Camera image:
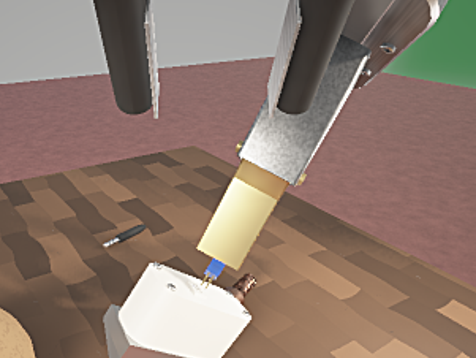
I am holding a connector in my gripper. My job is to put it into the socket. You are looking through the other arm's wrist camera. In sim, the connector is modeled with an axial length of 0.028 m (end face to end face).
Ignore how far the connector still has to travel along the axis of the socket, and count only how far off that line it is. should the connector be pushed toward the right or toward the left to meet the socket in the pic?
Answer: toward the left
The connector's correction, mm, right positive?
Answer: -1.9 mm
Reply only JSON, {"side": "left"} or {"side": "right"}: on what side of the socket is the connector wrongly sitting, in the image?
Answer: {"side": "right"}
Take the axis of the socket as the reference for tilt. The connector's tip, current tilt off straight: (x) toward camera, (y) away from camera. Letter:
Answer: x
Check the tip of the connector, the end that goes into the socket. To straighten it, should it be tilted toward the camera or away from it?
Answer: Away from it
